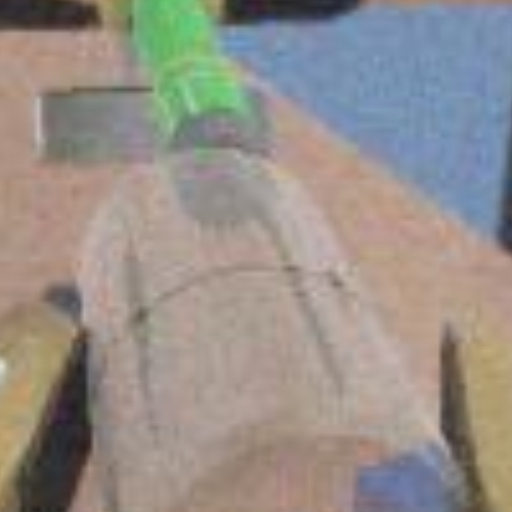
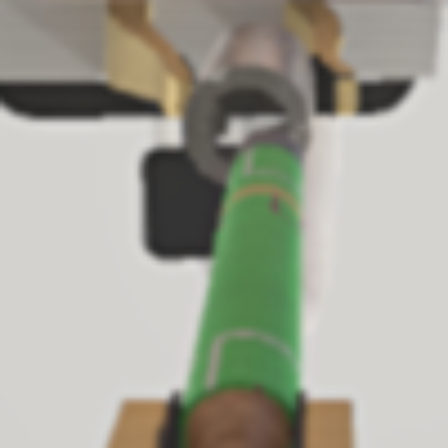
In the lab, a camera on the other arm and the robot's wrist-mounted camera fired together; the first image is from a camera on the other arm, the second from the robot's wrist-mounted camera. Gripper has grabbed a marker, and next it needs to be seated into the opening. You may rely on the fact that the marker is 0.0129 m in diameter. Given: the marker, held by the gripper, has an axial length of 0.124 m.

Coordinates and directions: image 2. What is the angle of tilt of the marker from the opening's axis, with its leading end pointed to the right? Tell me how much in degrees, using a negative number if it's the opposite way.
-1
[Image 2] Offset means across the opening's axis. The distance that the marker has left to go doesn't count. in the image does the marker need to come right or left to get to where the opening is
left
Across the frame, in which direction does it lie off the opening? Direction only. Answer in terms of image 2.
right
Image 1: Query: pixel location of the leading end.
[228, 186]
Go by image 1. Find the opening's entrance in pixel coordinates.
[205, 263]
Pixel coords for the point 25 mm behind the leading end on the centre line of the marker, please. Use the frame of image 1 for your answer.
[205, 120]
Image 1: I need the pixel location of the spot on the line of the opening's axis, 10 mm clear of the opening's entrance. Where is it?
[194, 226]
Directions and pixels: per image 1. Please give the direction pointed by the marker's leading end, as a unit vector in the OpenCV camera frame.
[0.23, 0.31, -0.92]
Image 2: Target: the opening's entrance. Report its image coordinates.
[247, 127]
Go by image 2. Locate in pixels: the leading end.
[269, 158]
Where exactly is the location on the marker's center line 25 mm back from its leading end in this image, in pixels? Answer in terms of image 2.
[264, 203]
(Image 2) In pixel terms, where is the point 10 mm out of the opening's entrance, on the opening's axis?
[243, 140]
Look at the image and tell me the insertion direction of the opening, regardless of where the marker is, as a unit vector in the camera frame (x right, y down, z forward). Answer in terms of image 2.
[-0.03, -0.31, 0.95]
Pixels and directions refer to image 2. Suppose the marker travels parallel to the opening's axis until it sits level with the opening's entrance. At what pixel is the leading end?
[274, 130]
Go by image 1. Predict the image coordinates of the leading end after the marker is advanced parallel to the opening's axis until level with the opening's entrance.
[255, 255]
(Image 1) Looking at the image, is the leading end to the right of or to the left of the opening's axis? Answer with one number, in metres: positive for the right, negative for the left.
+0.0054
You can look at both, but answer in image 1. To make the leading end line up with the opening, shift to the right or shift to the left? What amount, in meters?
0.0054 m left
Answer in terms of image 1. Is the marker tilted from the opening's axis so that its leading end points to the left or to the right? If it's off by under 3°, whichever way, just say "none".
none
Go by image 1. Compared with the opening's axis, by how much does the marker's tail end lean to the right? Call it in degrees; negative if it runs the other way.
+1
